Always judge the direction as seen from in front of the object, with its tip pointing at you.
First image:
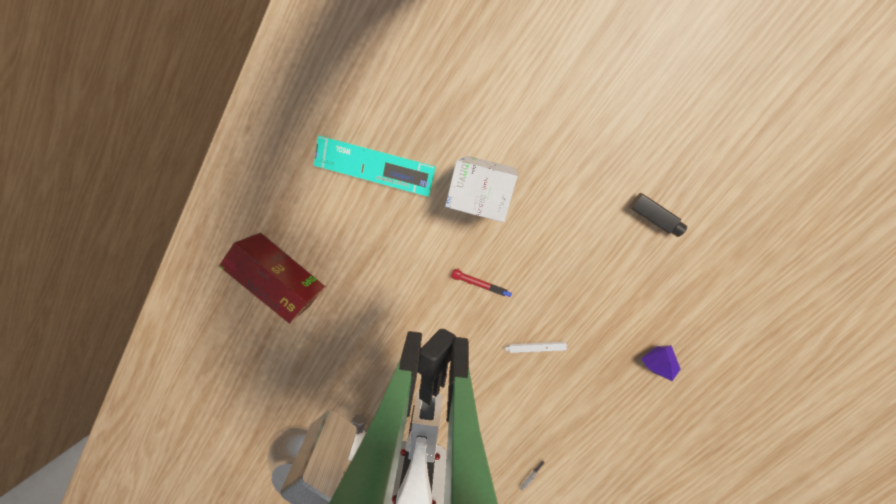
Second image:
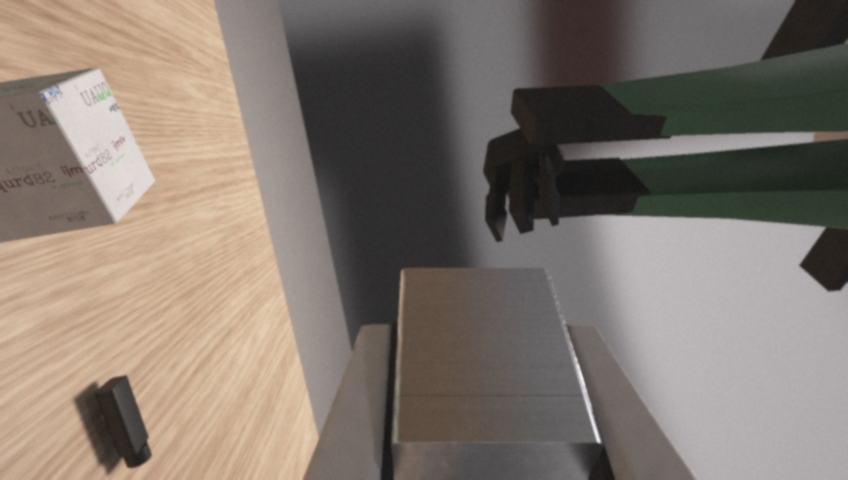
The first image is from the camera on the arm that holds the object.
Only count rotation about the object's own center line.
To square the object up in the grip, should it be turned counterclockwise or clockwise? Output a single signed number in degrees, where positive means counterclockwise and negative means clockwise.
-29
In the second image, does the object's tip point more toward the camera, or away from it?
toward
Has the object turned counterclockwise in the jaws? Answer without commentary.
yes
